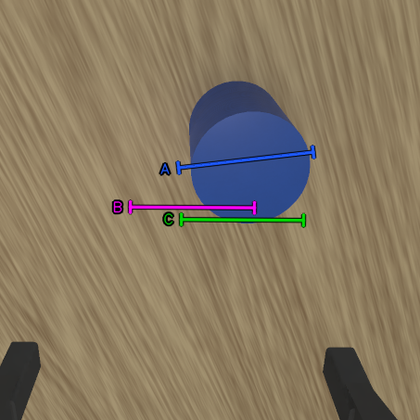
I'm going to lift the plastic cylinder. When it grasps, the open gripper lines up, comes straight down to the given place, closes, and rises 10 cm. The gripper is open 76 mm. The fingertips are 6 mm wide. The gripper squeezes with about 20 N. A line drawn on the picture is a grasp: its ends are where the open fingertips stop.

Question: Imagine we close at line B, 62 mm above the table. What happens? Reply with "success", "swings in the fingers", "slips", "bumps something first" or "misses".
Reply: bumps something first
